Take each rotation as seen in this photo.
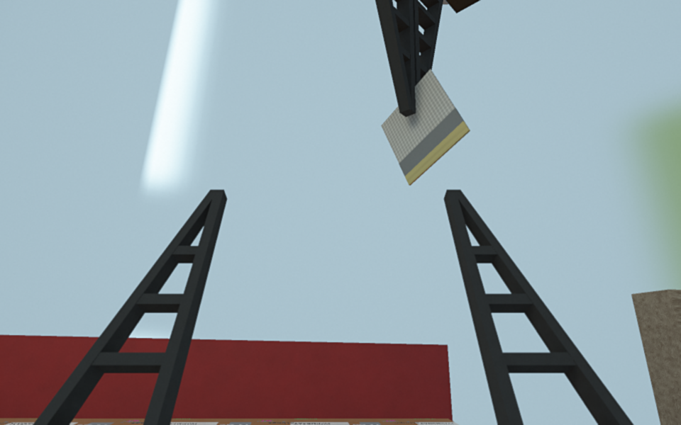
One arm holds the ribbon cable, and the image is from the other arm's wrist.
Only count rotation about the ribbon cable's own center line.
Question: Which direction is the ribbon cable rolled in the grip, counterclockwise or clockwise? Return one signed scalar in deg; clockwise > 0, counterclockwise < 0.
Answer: -9
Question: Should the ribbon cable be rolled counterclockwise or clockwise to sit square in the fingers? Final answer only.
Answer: clockwise
